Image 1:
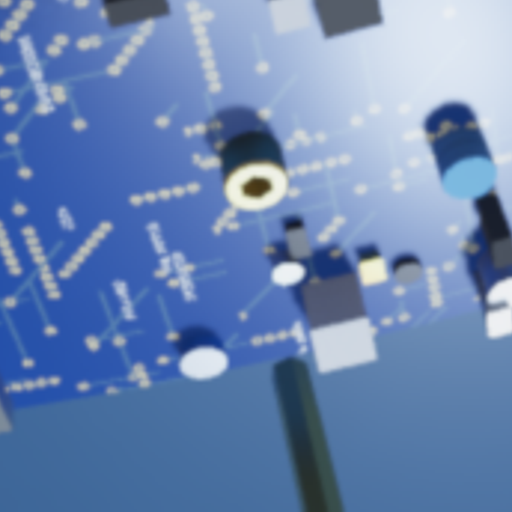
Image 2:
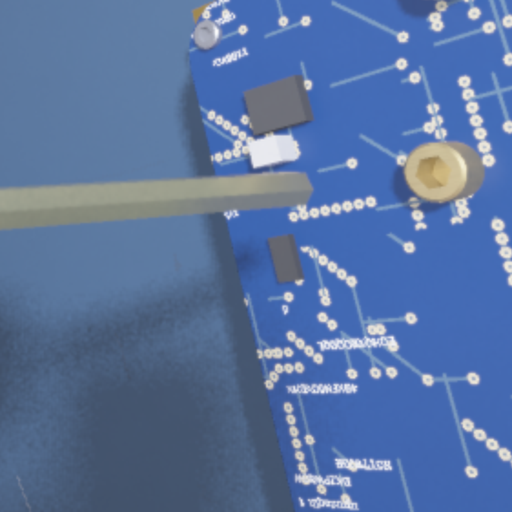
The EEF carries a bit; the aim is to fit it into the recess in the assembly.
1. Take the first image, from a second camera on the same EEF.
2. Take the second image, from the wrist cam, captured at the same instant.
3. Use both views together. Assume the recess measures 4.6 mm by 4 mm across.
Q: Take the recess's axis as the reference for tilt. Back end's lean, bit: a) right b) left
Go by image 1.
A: a
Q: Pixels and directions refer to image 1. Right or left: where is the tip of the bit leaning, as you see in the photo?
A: left
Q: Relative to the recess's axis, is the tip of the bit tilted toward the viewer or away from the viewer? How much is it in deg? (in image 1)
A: away, 9°
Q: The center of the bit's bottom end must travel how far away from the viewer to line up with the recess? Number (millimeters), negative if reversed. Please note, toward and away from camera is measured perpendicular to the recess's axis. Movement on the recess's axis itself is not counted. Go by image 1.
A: 1.5
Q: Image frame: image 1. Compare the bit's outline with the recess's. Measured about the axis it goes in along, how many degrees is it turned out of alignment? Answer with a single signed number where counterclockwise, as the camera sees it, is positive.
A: -16 degrees
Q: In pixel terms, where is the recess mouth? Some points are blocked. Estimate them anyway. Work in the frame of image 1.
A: (256, 187)
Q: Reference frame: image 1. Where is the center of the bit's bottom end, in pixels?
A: (288, 368)
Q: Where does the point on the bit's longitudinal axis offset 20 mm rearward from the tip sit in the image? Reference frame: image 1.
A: (320, 503)
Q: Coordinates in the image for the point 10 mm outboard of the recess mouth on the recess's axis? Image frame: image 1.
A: (267, 247)
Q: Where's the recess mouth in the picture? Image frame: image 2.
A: (433, 172)
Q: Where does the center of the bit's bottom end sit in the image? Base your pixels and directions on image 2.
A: (299, 188)
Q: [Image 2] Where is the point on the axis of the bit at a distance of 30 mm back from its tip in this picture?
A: (80, 202)
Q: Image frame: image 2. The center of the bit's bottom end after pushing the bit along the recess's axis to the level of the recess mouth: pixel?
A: (421, 175)
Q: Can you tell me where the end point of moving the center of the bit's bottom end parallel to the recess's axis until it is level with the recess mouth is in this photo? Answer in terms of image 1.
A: (254, 178)
